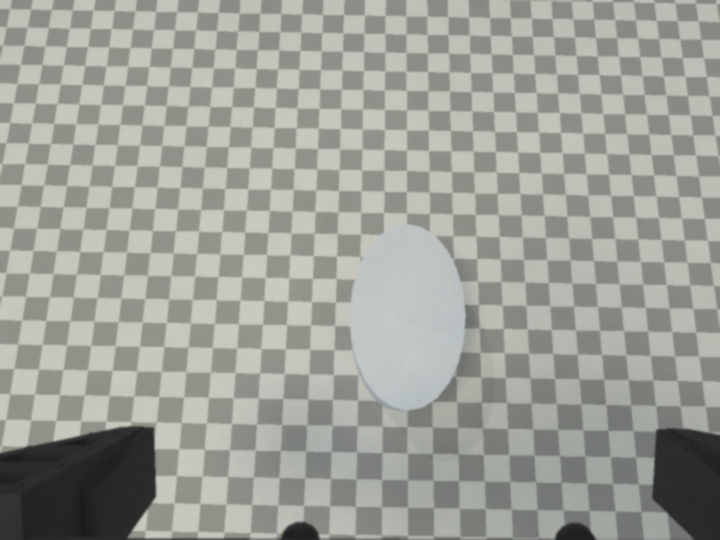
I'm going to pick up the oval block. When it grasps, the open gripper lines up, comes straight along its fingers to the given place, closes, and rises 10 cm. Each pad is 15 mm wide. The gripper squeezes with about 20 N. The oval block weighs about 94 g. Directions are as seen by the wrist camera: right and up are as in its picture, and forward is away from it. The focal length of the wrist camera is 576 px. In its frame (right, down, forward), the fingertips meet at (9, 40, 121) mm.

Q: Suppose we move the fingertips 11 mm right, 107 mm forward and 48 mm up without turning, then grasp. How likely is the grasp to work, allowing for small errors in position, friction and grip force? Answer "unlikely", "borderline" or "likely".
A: borderline

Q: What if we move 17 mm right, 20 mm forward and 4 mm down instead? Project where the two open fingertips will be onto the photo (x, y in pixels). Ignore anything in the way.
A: (256, 450) and (682, 451)

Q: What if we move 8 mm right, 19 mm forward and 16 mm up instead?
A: (216, 370) and (644, 372)
